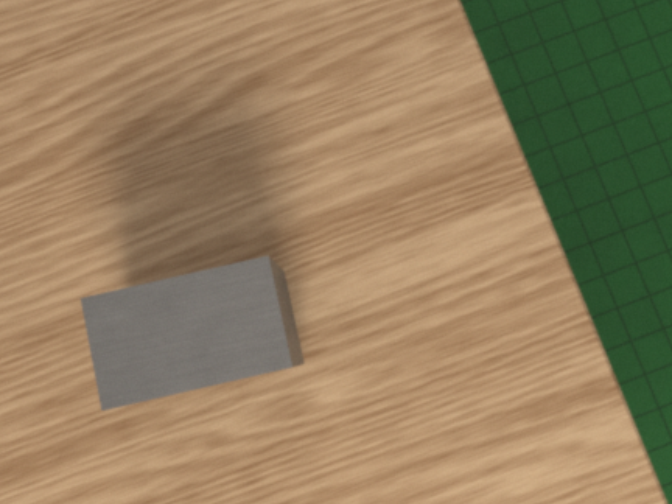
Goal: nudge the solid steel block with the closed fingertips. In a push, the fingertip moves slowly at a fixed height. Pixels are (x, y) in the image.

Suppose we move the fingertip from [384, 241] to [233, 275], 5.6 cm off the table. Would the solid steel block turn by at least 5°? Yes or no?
Yes
